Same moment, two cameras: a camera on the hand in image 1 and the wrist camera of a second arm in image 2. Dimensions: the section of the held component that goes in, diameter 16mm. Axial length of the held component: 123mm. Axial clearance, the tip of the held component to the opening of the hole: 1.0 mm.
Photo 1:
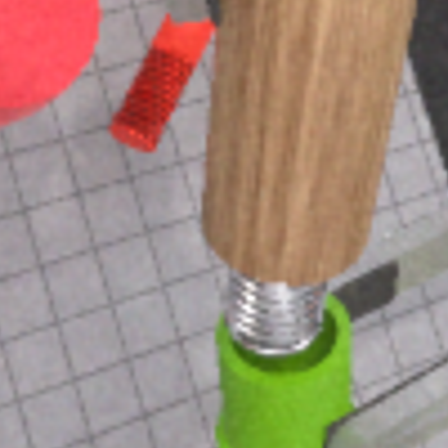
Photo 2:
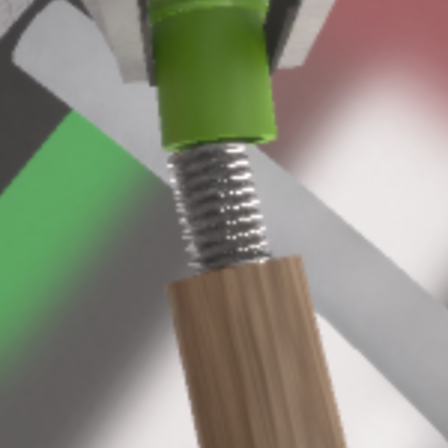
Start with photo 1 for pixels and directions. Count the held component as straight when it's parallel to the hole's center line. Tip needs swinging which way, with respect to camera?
Toward the camera.
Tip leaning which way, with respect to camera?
Away from the camera.
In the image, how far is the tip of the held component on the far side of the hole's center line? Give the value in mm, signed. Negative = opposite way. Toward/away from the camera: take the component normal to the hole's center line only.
+2
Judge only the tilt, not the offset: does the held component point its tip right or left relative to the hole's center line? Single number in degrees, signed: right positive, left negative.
-7
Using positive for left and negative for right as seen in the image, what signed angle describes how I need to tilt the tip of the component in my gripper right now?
-7°
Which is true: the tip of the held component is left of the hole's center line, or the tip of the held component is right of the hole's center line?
Left
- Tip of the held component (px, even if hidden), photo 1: (271, 318)
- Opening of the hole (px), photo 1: (283, 331)
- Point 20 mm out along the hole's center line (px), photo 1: (279, 241)
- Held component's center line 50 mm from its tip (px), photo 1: (305, 78)
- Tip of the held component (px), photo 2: (206, 150)
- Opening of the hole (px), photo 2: (219, 143)
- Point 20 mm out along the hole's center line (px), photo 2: (231, 251)
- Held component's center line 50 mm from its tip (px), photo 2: (268, 428)
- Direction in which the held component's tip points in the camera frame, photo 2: [-0.21, -0.95, 0.25]
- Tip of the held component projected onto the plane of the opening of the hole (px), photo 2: (205, 145)
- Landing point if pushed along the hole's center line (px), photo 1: (271, 322)
